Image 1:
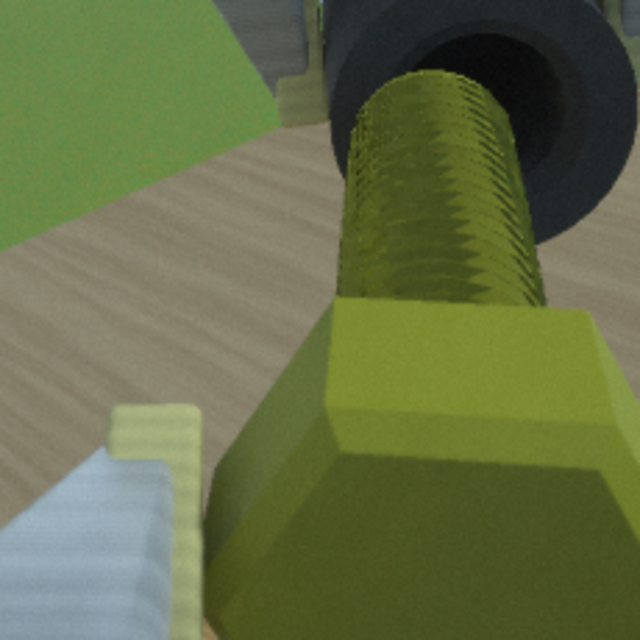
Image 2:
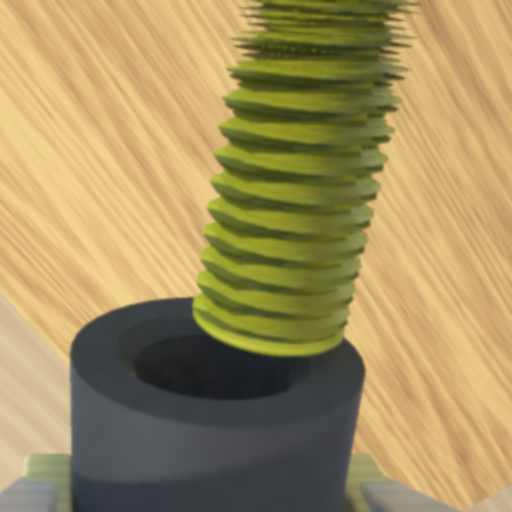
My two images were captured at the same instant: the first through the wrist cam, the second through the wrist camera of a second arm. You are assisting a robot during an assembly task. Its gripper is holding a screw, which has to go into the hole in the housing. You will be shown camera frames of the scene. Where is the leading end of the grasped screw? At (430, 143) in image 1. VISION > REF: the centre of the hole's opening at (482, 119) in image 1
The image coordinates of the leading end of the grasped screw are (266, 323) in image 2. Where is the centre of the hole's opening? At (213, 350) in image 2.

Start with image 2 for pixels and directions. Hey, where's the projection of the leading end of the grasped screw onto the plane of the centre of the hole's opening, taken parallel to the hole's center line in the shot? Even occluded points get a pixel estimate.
(264, 347)

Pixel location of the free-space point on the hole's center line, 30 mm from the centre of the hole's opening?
(237, 41)

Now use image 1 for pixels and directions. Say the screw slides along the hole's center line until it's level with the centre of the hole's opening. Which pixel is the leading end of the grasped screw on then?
(427, 133)

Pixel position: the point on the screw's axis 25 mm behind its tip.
(436, 253)

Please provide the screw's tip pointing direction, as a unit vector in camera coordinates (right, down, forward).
[0.15, -0.38, 0.91]

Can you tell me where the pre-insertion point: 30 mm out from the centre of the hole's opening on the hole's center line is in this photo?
(529, 251)

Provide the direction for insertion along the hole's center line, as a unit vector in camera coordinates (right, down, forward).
[0.08, -0.38, 0.92]

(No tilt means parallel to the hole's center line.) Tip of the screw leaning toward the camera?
No

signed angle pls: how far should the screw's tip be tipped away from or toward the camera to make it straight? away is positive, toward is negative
-1.5°

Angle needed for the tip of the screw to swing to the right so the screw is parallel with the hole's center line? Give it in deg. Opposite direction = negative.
-3.8

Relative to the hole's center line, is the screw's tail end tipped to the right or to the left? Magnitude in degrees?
left, 3.8 deg

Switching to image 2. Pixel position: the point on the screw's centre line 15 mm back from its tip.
(294, 180)

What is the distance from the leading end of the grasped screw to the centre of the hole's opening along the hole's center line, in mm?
2.7 mm

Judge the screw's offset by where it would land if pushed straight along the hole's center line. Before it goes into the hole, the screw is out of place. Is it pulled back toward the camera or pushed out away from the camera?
Pushed out

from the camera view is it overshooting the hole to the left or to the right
to the right

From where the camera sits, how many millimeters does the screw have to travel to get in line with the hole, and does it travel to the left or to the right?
5.1 mm, to the left
